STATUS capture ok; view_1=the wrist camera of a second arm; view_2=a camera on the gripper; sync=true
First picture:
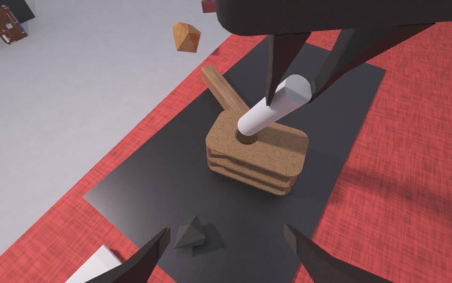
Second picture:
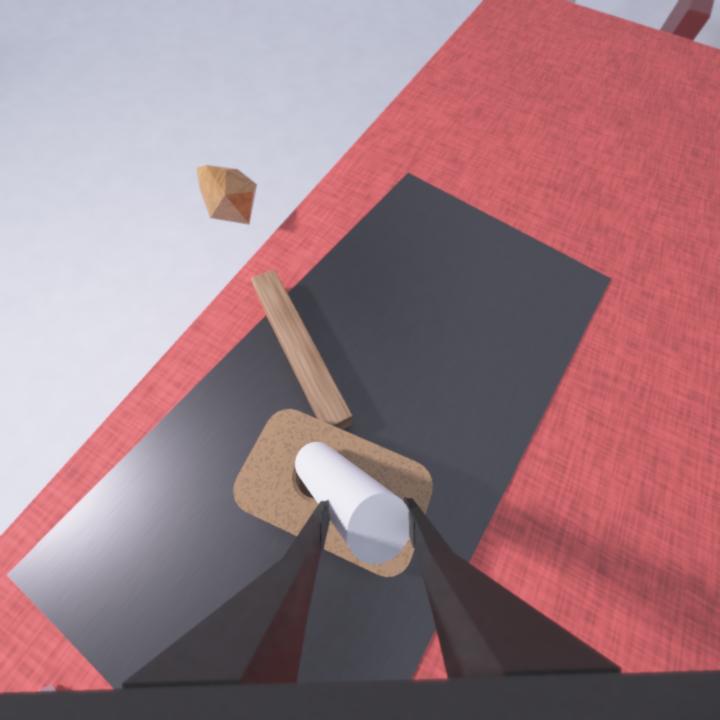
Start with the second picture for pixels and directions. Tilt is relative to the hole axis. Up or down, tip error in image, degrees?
Up 22.1°
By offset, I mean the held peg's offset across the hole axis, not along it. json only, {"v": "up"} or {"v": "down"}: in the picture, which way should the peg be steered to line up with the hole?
{"v": "down"}
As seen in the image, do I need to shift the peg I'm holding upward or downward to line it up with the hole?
downward
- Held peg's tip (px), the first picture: (247, 125)
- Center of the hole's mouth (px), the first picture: (247, 135)
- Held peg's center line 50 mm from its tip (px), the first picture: (270, 109)
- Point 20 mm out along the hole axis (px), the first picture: (249, 122)
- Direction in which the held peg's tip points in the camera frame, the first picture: [-0.31, 0.22, 0.93]
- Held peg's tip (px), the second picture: (315, 462)
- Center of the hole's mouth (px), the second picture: (316, 476)
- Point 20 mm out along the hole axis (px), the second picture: (314, 470)
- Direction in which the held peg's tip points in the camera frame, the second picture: [-0.35, 0.03, 0.94]
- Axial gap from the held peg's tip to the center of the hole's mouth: 8.6 mm
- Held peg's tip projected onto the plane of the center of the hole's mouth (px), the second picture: (316, 465)
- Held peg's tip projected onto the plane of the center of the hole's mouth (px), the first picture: (246, 131)
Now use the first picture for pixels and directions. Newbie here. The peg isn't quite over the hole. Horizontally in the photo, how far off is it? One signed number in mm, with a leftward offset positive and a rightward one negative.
+1.4 mm
